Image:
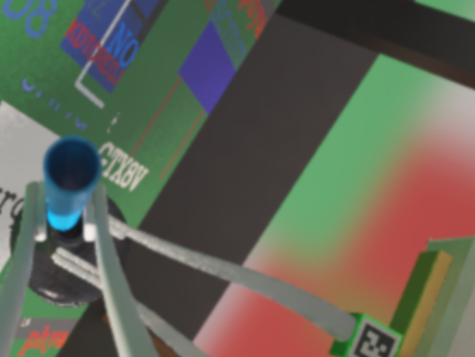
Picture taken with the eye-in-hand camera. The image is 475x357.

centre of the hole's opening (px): (70, 225)
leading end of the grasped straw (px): (63, 214)
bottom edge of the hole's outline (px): (71, 239)
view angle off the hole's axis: 9°
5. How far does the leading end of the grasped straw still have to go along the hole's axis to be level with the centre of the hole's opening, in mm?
Unclear when looking along the axis: roughly 12 to 32 mm. A look from the side would settle it.
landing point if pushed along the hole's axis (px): (63, 227)
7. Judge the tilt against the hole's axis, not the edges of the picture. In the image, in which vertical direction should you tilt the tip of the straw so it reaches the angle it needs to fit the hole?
Down
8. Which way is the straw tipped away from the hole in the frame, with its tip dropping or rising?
rising
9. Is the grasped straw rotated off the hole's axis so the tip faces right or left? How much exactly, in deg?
left, 1°
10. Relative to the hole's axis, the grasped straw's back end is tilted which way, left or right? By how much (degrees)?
right, 1°
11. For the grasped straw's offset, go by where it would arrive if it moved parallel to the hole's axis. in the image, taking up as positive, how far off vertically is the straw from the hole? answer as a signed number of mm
-0.9 mm
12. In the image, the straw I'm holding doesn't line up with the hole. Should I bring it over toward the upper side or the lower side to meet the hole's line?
upper
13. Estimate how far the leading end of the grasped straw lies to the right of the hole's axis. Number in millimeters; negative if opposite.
-2.5
